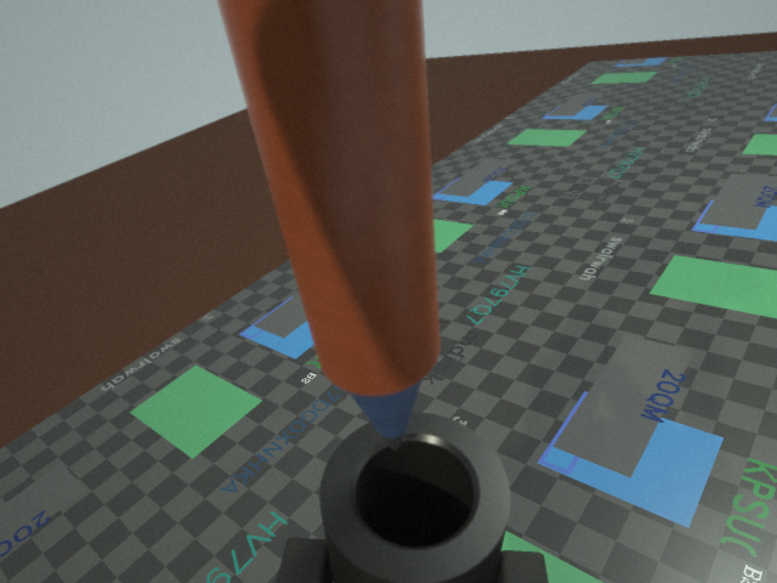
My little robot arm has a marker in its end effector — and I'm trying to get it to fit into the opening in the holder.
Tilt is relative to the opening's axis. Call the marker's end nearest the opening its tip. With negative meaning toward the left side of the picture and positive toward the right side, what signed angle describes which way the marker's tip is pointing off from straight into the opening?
+4.3°
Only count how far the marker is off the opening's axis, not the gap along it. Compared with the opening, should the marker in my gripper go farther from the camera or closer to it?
It should go closer to the camera.
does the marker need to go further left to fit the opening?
no
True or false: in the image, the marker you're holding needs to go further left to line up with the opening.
False
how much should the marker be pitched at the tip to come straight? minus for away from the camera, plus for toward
+4.1°
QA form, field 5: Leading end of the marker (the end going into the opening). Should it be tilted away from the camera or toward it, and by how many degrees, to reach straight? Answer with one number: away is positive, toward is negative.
-4.1°
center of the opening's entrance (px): (414, 486)
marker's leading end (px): (395, 445)
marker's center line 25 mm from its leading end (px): (379, 349)
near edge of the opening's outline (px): (416, 544)
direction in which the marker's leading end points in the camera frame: [0.08, 0.74, 0.67]
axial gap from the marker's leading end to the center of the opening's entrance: 3.8 mm
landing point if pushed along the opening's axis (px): (395, 458)
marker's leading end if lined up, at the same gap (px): (414, 473)
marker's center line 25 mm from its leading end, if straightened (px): (392, 340)
